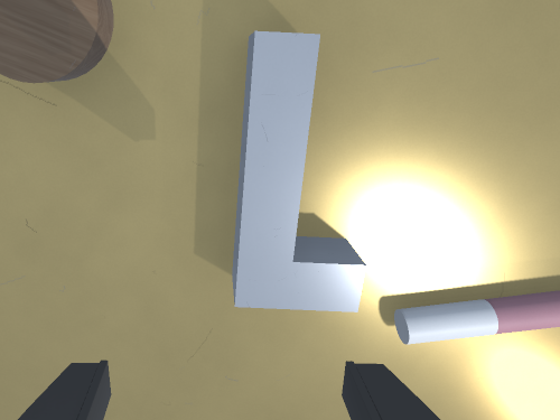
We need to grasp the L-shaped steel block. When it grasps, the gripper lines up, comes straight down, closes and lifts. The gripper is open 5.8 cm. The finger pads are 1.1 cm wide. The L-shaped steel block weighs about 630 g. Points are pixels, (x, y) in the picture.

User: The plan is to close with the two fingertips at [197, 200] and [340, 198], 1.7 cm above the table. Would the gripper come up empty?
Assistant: No.
